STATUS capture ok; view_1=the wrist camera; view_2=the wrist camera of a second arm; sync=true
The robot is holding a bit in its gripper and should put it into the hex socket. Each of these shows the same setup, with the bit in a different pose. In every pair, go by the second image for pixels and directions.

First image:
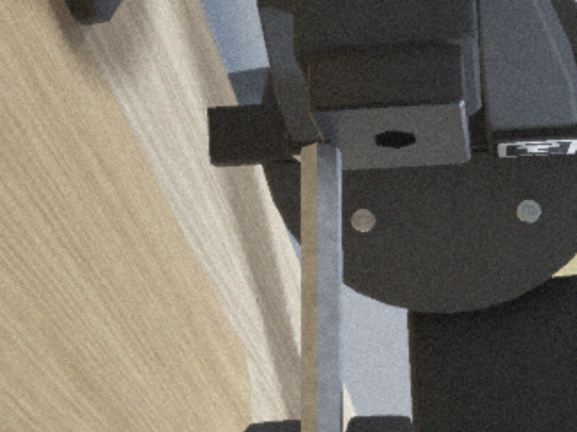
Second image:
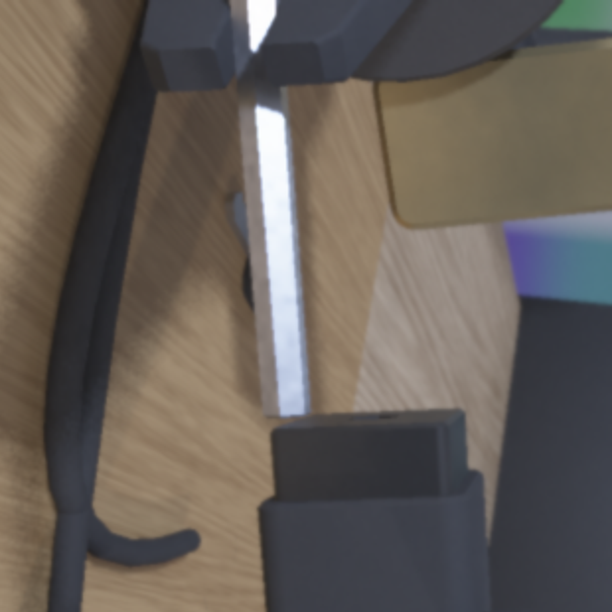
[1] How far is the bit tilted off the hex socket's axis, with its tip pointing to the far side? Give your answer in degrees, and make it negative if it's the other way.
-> 0.0
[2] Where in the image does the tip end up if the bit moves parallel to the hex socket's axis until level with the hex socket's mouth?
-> (287, 421)

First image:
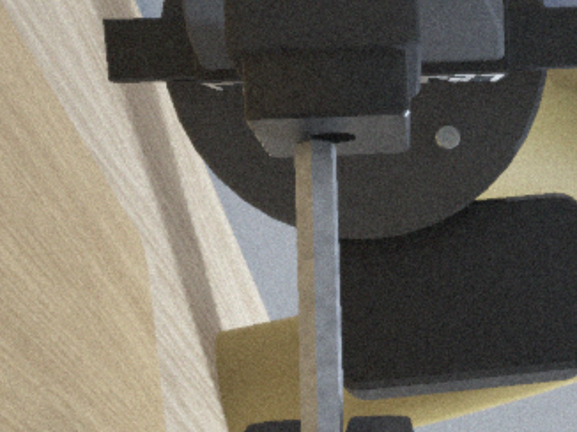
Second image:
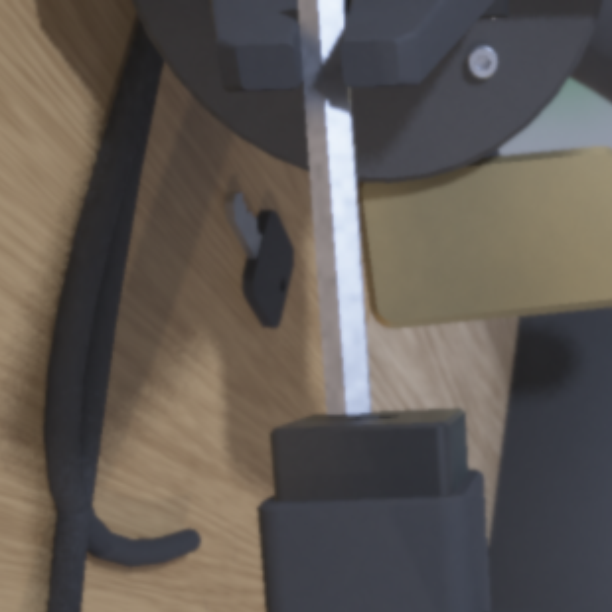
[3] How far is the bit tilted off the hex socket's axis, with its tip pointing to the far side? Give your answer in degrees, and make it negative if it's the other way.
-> -3.7
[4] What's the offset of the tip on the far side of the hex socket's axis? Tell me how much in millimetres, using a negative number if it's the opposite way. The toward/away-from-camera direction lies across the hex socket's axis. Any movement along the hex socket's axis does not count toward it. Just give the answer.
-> -0.8
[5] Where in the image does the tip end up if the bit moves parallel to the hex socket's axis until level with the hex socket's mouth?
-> (349, 419)

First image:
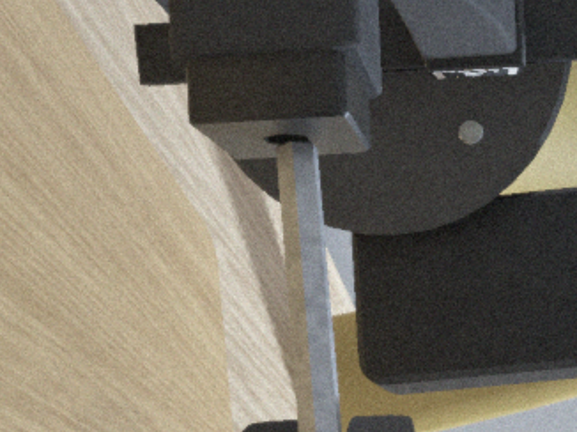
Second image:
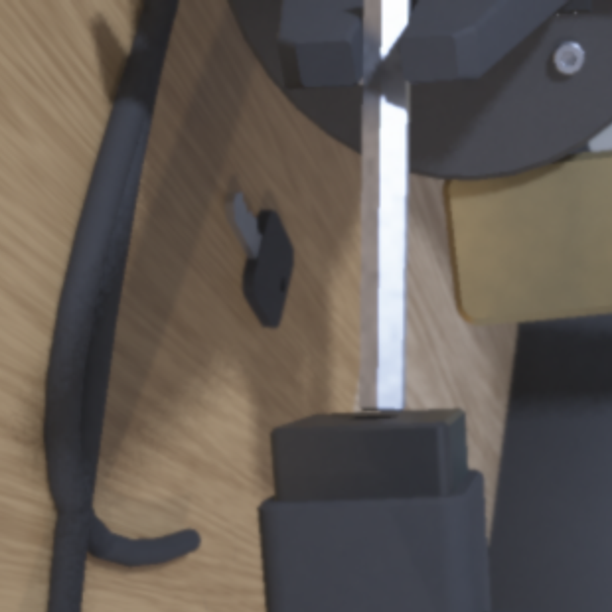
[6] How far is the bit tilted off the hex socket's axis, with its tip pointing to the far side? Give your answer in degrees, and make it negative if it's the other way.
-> -3.9
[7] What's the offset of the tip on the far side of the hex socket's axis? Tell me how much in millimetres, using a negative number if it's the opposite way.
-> -0.7
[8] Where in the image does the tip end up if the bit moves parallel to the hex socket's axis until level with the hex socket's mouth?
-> (382, 417)

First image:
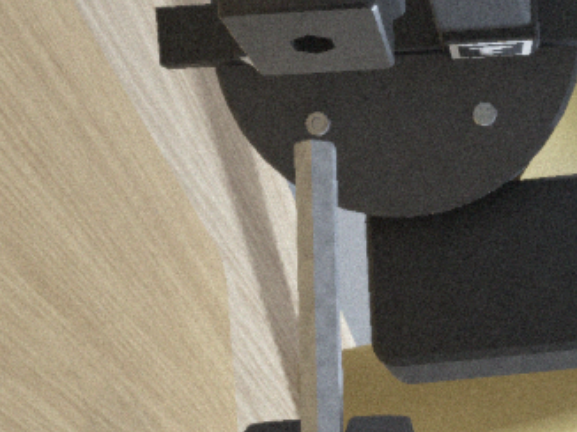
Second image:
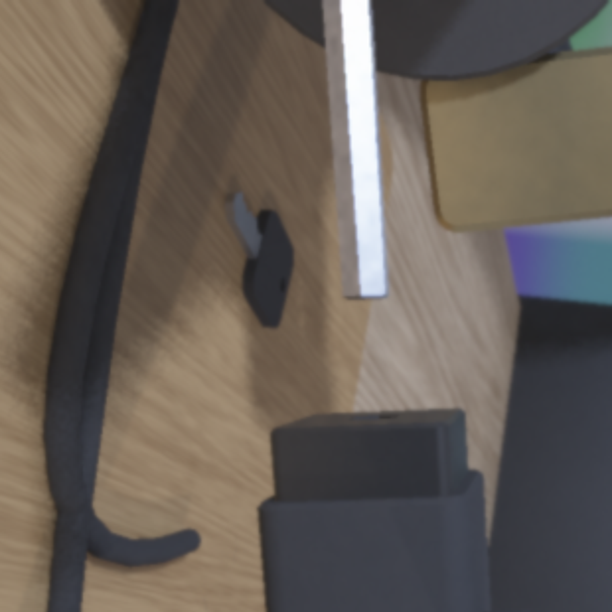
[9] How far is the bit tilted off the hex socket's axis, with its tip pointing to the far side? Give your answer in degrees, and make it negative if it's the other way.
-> 0.0
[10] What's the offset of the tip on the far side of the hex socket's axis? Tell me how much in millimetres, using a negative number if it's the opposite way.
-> 0.0
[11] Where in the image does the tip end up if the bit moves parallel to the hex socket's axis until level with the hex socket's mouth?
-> (374, 417)

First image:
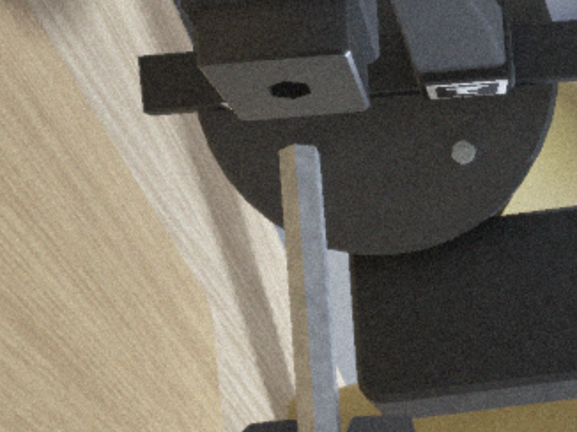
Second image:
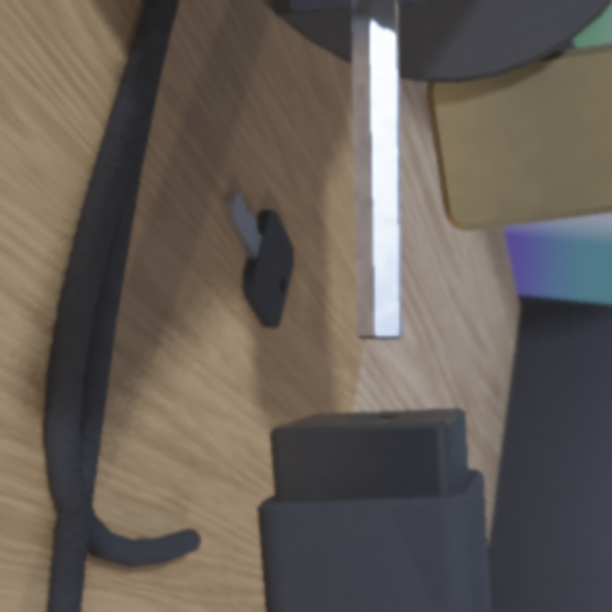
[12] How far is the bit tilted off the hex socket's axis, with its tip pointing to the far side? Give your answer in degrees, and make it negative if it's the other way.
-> -2.6
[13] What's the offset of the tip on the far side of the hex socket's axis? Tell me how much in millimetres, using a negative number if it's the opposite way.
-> 0.5
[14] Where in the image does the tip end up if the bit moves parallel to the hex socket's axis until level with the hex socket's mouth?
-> (384, 416)
